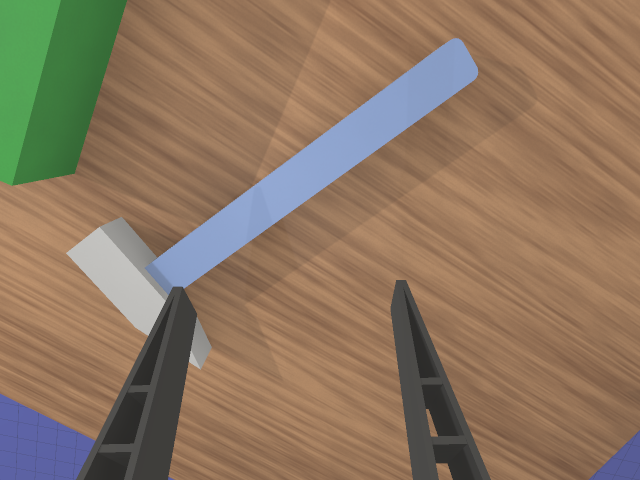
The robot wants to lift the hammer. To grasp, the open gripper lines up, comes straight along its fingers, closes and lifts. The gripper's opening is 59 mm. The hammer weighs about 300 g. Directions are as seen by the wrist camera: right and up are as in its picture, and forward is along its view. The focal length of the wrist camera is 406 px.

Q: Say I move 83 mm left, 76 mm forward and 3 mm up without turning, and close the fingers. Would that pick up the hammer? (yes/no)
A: no

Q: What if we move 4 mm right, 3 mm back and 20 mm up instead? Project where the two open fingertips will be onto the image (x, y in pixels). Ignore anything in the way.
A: (199, 232) and (407, 225)

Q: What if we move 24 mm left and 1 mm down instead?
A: (108, 305) and (310, 299)
